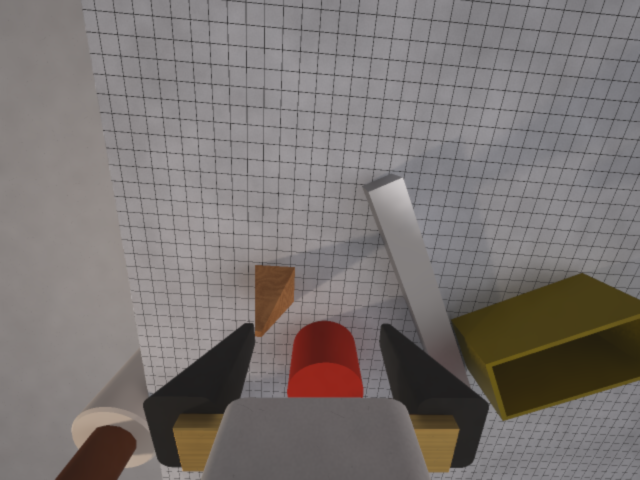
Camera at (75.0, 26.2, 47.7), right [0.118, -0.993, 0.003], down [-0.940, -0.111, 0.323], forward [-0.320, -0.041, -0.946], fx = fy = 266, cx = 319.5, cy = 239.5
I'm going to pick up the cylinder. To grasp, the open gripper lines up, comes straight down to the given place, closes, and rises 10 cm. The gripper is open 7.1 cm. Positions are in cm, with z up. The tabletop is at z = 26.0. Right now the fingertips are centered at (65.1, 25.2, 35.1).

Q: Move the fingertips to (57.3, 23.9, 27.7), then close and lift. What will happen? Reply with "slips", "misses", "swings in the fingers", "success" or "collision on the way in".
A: success
